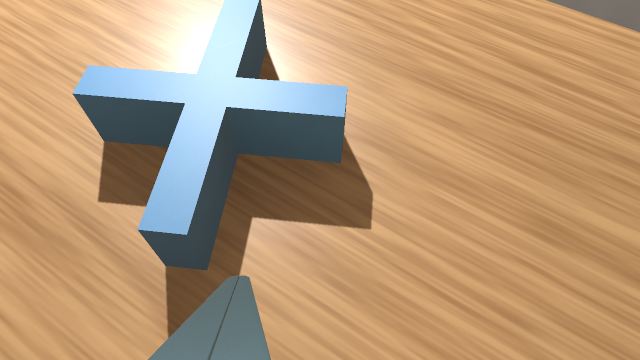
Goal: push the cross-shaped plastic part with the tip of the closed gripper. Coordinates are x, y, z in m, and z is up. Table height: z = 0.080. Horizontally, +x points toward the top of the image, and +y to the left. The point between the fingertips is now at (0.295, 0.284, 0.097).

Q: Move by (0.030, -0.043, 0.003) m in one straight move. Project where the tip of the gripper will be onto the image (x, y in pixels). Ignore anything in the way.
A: (377, 191)

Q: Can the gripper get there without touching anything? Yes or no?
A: Yes

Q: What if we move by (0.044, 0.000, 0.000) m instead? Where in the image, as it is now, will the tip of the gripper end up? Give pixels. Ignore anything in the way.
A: (252, 162)
